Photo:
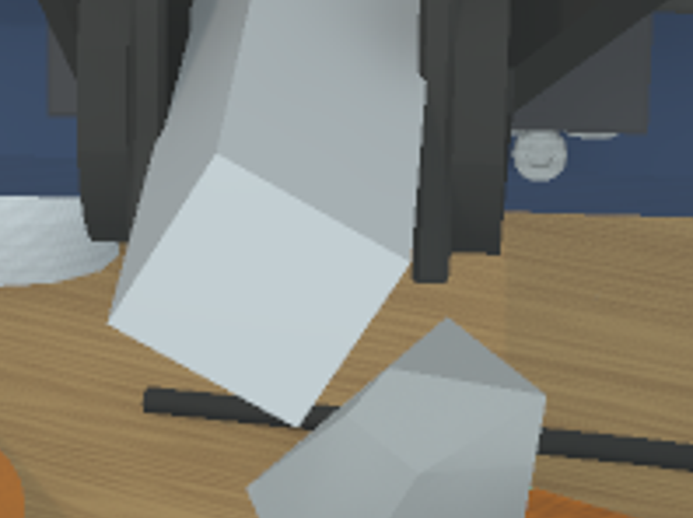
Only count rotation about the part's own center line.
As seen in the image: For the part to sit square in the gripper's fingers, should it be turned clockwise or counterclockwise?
counterclockwise
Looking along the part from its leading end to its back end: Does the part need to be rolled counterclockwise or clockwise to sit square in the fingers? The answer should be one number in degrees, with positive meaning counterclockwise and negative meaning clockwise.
30.3
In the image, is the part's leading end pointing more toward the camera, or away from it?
toward
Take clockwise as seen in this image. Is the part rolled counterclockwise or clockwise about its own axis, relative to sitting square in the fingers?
clockwise
